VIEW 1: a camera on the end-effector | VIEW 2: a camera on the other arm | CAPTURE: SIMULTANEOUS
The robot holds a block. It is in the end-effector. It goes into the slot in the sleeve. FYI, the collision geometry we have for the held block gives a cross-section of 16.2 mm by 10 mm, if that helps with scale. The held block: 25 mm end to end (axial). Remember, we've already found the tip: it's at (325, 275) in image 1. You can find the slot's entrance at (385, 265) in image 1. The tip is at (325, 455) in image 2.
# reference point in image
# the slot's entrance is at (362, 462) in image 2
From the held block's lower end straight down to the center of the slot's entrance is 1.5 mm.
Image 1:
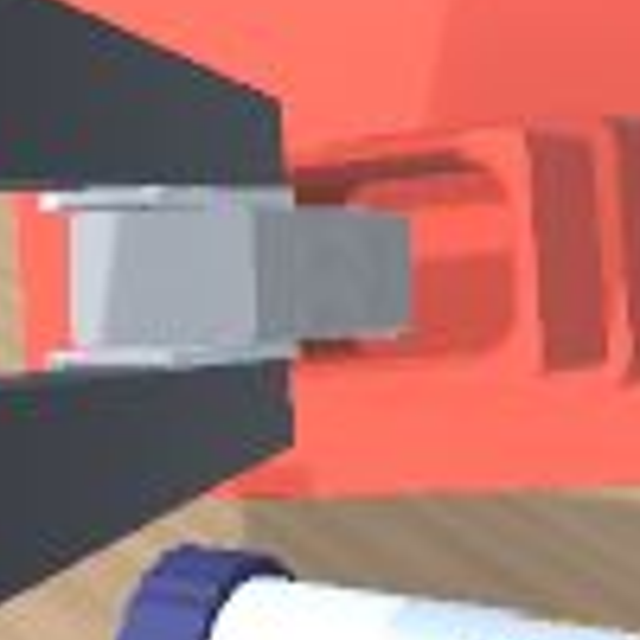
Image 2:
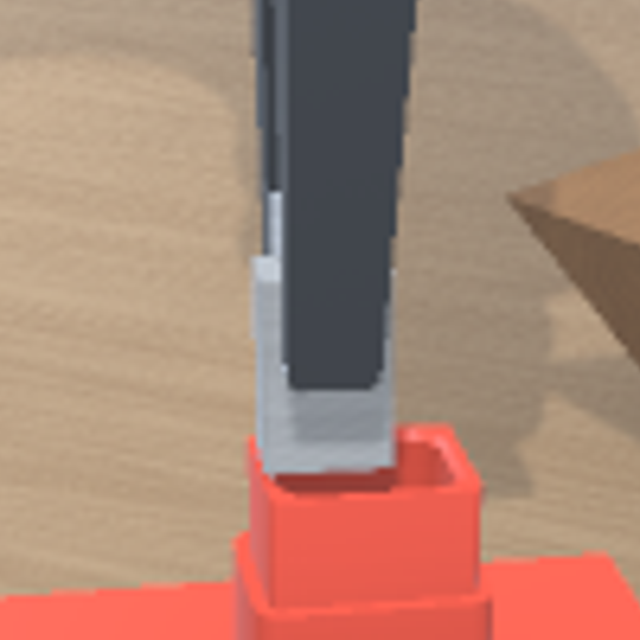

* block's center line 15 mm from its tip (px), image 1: (230, 276)
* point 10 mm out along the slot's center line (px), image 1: (328, 266)
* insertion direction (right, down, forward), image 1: [0.50, -0.05, 0.87]
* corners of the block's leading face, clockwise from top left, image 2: (256, 443), (383, 435), (396, 467), (264, 475)
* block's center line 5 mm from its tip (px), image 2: (324, 418)
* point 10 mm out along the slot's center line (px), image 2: (364, 388)
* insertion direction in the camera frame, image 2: [-0.01, 0.91, 0.41]
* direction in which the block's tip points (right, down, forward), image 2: [0.01, 0.92, 0.40]
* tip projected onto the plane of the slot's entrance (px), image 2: (325, 466)
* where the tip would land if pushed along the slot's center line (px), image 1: (333, 274)
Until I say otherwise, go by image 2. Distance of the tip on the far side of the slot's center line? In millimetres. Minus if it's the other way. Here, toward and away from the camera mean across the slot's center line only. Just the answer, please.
-1.3
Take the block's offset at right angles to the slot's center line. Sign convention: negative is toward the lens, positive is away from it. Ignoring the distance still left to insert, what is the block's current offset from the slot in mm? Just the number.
-1.3
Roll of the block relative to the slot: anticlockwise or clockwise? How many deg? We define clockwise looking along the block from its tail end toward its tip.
2.7° clockwise
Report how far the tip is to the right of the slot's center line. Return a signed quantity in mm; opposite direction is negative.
-4.7
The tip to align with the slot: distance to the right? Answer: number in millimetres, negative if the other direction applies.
4.7
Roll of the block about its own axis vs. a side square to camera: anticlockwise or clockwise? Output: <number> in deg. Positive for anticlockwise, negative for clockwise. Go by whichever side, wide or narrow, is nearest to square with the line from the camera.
7.1
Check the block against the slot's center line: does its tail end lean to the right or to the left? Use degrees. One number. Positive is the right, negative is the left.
-1.3
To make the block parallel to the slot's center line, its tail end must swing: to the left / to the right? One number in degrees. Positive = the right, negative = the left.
1.3
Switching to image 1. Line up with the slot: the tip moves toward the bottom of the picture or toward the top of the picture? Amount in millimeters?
0.7 mm up
